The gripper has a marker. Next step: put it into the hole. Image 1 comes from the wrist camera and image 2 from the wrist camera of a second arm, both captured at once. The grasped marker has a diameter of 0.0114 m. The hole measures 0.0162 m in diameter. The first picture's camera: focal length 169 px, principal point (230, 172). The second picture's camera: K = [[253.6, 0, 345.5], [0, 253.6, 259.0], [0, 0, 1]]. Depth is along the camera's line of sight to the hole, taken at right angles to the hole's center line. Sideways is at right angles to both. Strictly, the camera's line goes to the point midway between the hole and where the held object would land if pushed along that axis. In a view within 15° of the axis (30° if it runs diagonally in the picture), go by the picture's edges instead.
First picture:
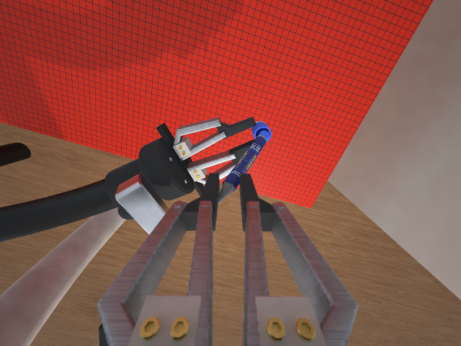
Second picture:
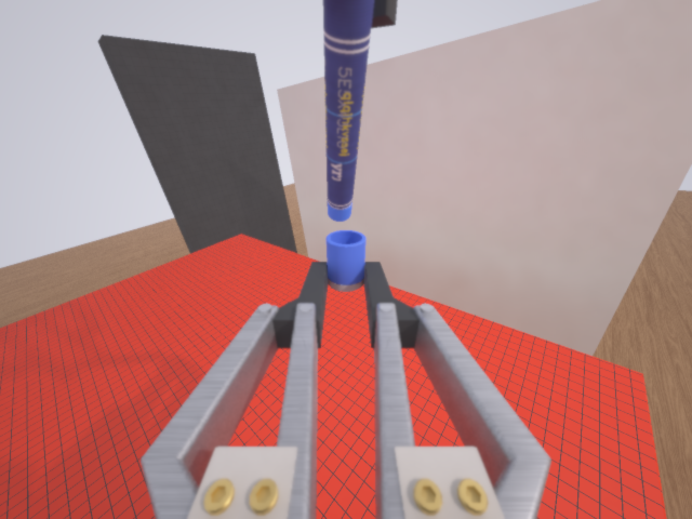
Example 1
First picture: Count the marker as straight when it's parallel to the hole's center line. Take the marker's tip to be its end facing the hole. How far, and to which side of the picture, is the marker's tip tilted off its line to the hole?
33° to the right
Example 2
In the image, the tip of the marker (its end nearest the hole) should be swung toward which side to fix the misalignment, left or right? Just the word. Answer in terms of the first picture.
left
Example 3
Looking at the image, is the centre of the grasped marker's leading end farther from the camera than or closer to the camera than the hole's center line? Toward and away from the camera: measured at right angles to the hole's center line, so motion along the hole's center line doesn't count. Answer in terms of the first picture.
Closer
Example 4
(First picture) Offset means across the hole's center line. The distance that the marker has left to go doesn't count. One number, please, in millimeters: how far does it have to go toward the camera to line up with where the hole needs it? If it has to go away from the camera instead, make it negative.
-2.9 mm
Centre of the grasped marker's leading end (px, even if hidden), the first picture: (264, 135)
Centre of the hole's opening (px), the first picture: (262, 135)
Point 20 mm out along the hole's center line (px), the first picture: (266, 140)
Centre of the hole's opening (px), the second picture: (346, 237)
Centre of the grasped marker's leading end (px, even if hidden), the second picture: (339, 213)
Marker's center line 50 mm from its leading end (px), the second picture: (343, 110)
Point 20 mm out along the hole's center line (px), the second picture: (346, 197)
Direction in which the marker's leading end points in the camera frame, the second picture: [-0.05, 0.48, 0.88]
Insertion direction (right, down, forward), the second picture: [0.00, 0.88, 0.48]
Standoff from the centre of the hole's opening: 11.9 mm
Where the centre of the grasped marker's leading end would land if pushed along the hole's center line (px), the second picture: (339, 236)
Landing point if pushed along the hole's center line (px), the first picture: (263, 132)
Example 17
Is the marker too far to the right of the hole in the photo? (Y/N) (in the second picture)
N
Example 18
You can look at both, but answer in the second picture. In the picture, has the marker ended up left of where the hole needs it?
Yes
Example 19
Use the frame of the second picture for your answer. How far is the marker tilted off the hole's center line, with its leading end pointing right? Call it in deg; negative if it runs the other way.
-2
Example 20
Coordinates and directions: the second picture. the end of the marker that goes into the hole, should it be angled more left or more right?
right
